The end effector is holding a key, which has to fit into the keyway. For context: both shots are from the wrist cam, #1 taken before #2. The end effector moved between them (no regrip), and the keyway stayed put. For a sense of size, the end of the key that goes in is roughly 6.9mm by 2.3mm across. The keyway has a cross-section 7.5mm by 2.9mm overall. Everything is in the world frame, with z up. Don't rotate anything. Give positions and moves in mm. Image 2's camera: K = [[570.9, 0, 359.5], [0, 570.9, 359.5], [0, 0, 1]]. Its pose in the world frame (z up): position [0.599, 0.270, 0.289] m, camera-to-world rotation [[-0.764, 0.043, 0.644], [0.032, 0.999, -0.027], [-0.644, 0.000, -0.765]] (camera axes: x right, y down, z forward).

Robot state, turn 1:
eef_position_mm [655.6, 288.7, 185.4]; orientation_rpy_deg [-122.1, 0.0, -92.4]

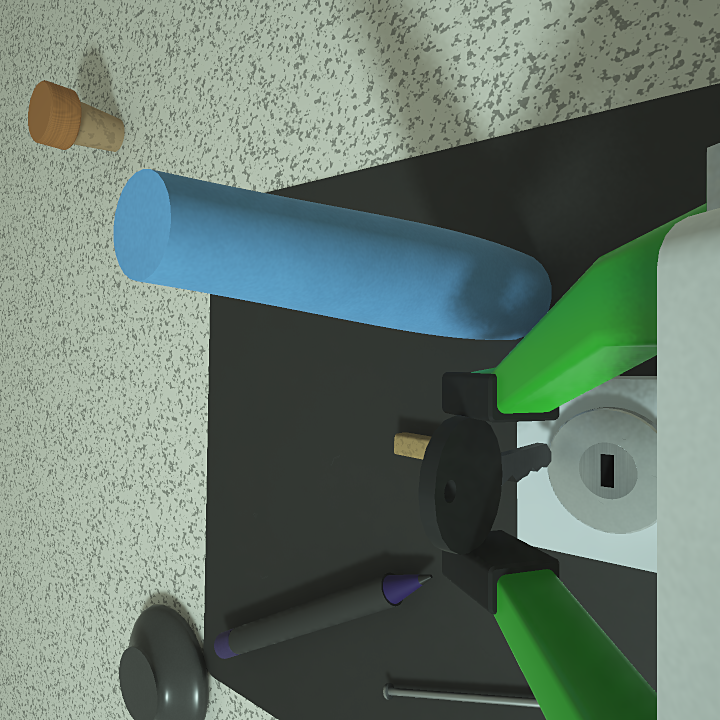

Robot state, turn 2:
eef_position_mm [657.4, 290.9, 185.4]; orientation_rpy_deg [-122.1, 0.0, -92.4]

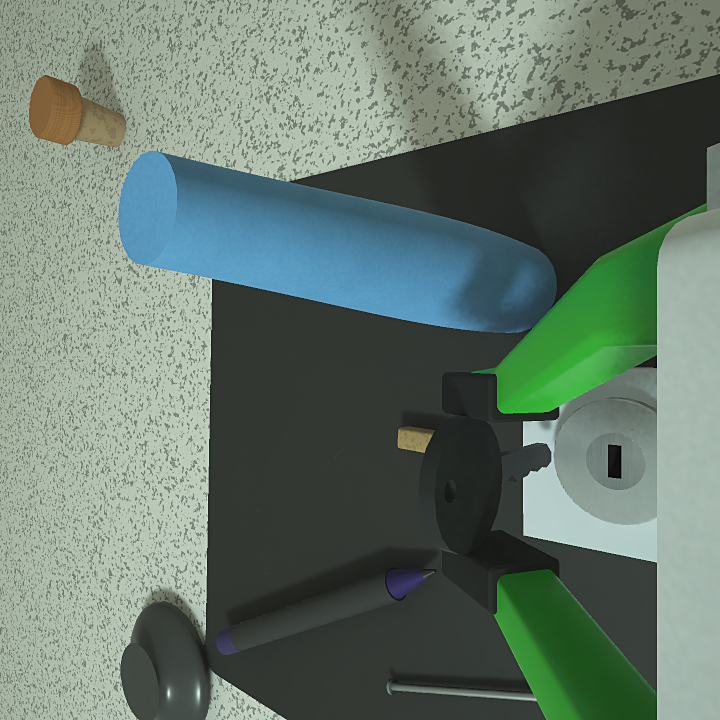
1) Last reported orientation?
[-122.1, 0.0, -92.4]
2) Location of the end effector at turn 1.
[655.6, 288.7, 185.4]
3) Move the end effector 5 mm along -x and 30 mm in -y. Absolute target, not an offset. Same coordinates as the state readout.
[652.4, 260.9, 185.4]
